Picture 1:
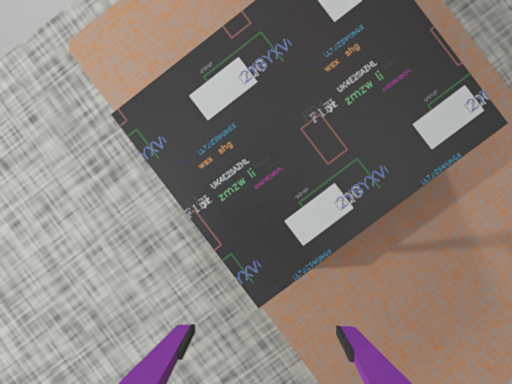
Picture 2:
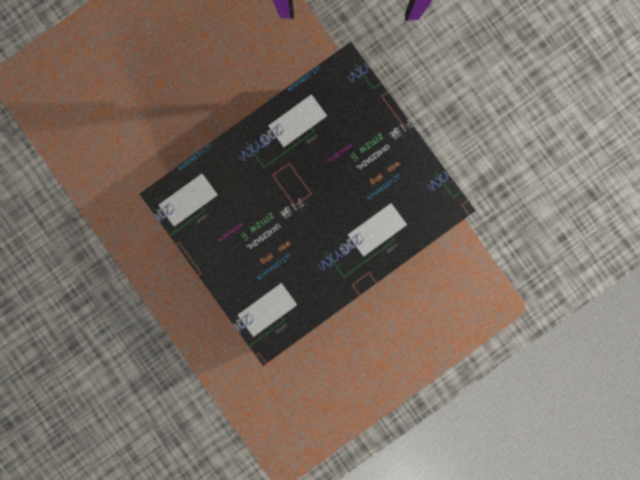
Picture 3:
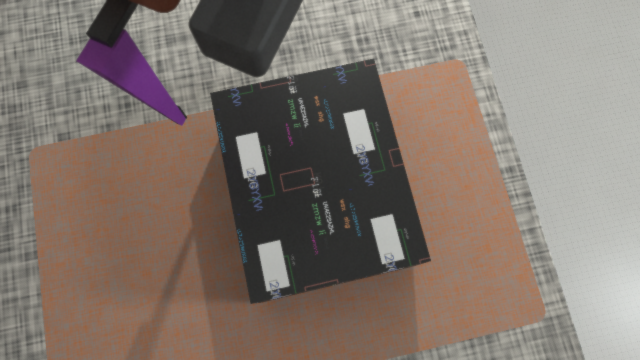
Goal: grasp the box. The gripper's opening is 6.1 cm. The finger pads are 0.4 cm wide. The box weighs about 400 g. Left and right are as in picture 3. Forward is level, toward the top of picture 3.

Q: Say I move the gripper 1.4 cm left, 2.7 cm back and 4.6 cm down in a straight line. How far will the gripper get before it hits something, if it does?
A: About 4.4 cm
